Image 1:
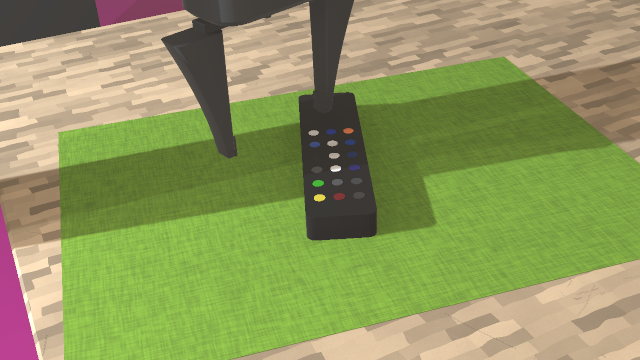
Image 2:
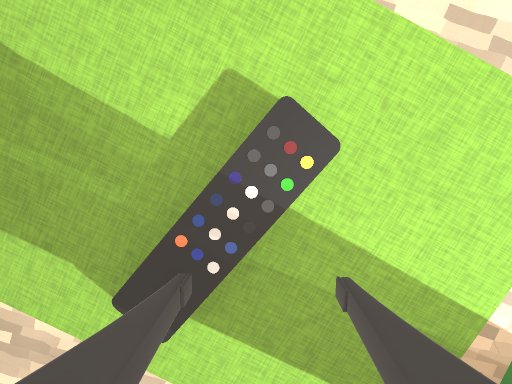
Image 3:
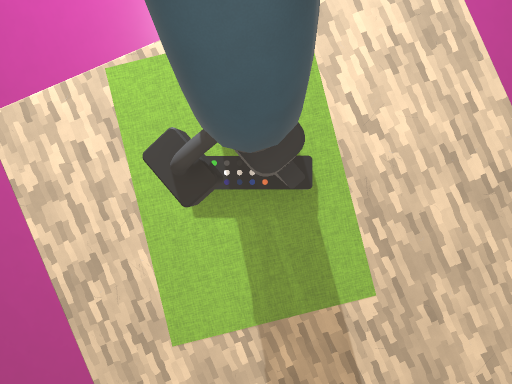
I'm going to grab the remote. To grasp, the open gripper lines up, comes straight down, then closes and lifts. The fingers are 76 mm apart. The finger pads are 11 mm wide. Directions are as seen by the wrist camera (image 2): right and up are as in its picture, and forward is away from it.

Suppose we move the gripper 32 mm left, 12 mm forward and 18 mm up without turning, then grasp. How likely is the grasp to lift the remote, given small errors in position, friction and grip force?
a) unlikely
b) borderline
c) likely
b
